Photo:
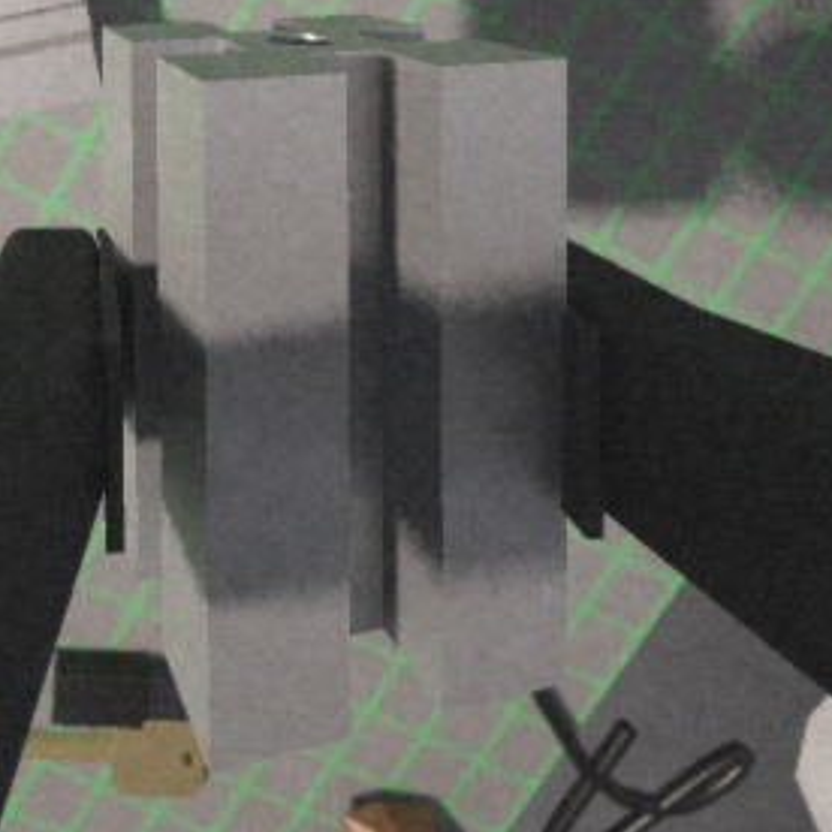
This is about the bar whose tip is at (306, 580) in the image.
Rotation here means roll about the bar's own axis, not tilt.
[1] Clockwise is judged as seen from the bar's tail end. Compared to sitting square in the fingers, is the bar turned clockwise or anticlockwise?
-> anticlockwise
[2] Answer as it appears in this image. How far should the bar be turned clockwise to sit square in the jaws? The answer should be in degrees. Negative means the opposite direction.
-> 12
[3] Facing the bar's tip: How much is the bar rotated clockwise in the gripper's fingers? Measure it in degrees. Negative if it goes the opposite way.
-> 12
